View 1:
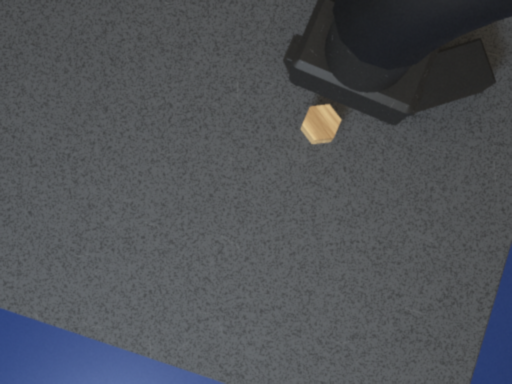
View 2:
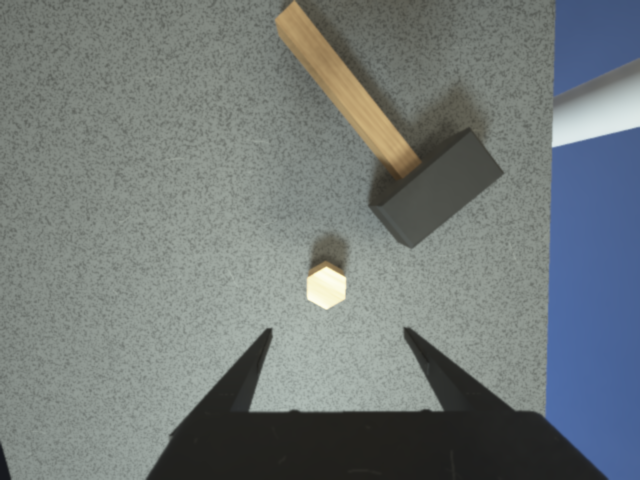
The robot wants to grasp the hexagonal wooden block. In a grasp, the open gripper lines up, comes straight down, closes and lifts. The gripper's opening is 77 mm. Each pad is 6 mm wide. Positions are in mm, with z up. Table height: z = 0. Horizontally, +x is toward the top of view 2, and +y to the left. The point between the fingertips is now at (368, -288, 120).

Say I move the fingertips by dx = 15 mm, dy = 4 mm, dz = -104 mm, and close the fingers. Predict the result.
A finger catches its edge, and pushes it aside.

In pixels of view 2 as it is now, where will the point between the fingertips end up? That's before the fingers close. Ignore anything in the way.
(327, 266)

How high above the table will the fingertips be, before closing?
16 mm

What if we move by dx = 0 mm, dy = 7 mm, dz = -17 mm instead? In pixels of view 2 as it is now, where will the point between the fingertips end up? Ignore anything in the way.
(325, 319)

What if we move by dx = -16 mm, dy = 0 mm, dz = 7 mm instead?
(338, 365)

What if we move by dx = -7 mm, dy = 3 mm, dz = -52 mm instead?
(329, 309)

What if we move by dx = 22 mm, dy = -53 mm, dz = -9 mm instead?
(423, 291)

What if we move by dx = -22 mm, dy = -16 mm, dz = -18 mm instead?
(359, 351)

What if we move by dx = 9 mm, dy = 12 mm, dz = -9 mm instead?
(317, 311)

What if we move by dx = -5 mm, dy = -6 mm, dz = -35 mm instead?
(342, 315)

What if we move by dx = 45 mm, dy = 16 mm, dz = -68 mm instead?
(313, 240)
